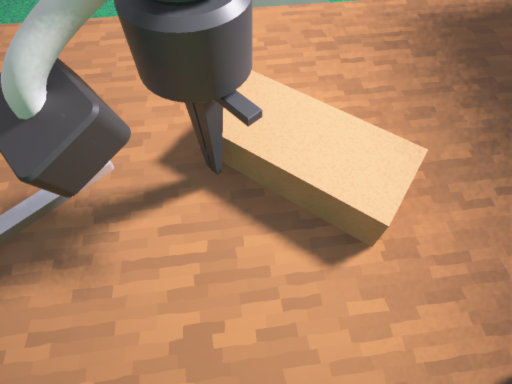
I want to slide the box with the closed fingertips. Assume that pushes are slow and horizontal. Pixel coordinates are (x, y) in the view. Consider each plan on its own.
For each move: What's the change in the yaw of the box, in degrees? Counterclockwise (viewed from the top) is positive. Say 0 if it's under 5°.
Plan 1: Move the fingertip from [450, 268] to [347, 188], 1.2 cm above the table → 0
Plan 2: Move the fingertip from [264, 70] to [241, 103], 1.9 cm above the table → 15
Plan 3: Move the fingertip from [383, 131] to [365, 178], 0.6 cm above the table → -18
